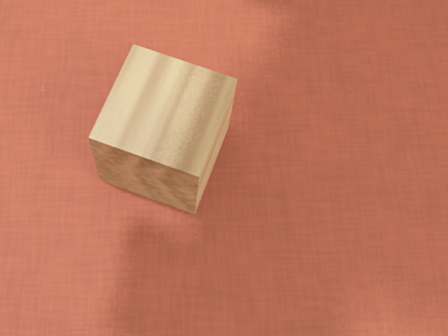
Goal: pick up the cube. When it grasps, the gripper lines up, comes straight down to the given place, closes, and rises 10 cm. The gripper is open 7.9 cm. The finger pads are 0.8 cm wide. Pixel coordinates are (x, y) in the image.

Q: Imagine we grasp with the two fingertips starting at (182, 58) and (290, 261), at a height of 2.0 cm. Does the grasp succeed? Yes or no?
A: No
